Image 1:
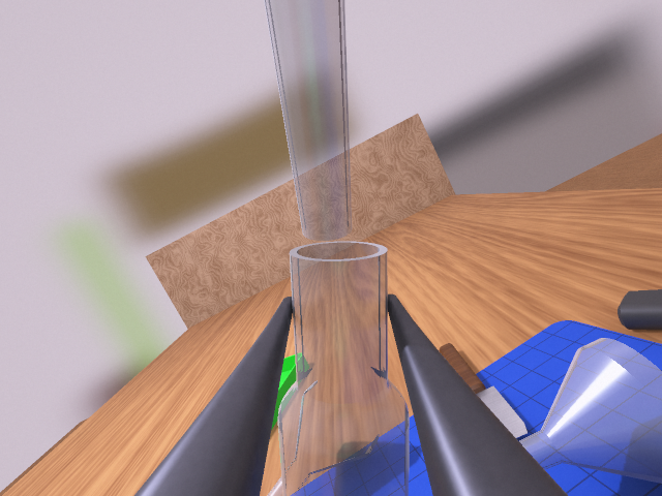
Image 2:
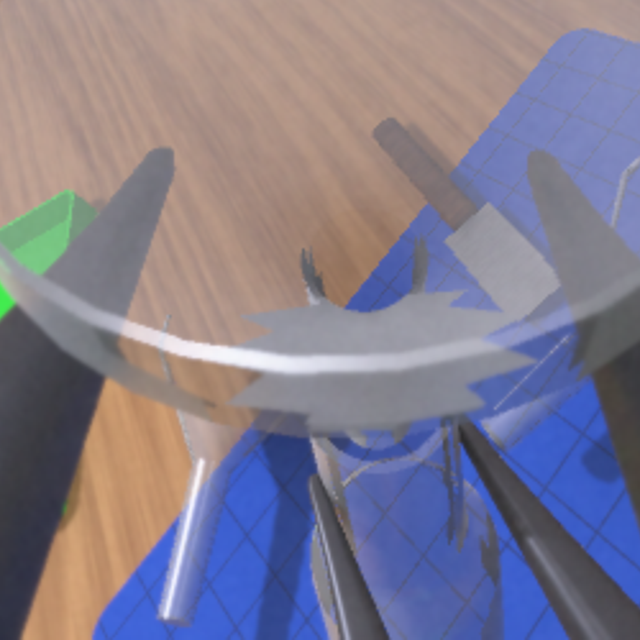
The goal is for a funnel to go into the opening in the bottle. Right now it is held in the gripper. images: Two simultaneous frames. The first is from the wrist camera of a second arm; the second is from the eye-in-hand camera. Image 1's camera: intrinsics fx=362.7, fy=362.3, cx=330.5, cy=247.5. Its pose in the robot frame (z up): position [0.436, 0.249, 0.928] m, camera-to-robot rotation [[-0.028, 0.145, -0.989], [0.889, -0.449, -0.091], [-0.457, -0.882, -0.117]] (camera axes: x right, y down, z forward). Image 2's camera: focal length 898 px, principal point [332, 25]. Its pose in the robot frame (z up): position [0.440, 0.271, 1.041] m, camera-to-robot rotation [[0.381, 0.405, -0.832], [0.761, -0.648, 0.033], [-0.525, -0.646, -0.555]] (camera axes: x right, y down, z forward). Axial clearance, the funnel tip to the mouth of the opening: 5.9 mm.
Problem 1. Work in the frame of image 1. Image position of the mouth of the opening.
[338, 250]

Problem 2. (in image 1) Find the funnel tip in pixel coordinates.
[327, 230]

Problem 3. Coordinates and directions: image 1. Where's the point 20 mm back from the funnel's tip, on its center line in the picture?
[318, 143]

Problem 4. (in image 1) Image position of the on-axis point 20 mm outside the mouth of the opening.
[335, 168]

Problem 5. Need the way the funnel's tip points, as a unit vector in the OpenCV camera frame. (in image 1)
[0.09, 0.89, 0.45]

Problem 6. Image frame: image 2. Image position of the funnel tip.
[376, 409]

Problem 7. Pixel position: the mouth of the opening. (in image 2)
[380, 401]

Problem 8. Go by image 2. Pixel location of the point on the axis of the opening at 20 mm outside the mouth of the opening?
[366, 319]

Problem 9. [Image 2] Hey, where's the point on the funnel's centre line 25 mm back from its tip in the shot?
[371, 342]

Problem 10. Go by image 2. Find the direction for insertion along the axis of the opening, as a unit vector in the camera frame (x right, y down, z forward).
[0.13, 0.84, 0.53]

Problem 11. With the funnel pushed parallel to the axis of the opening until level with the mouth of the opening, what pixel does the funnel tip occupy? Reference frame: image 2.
[379, 432]

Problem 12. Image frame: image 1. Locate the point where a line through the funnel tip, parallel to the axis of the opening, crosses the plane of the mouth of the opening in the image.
[328, 254]

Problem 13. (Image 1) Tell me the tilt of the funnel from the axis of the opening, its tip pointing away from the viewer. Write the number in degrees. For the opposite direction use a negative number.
+15

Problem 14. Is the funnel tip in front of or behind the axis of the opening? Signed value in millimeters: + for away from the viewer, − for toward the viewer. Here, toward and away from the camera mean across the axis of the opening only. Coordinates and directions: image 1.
-5

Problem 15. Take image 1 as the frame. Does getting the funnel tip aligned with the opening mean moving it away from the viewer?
Yes

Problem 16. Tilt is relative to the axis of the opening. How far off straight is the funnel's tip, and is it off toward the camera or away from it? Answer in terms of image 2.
16°, away from the camera

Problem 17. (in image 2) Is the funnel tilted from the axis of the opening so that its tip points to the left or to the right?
Left
